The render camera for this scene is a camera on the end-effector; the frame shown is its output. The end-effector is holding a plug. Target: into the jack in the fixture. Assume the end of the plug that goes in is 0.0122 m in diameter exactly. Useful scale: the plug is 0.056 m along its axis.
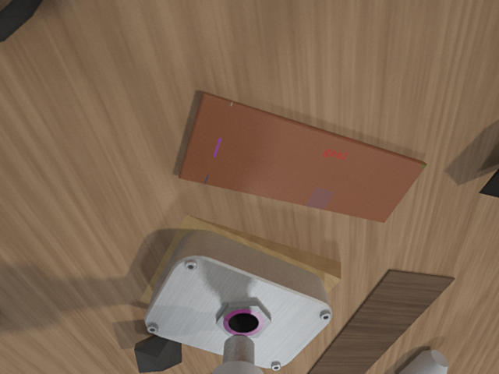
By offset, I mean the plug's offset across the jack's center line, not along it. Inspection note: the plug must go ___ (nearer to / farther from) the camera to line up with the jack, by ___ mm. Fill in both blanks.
Nearer to, 2.6 mm

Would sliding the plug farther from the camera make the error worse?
Yes

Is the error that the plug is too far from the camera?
Yes

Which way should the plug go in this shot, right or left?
It should go right.

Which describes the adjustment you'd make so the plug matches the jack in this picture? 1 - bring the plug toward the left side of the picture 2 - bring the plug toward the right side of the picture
2

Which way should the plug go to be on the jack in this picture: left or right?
right
